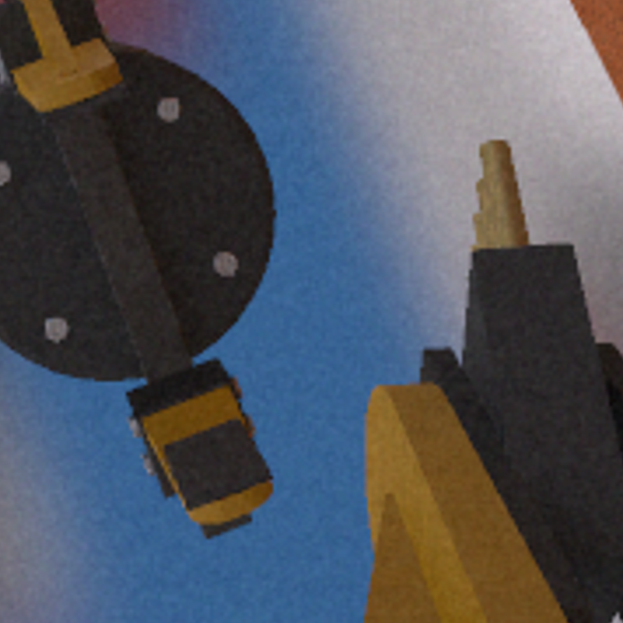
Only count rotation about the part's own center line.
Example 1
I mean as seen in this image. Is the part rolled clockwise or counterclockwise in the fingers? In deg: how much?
9° counterclockwise
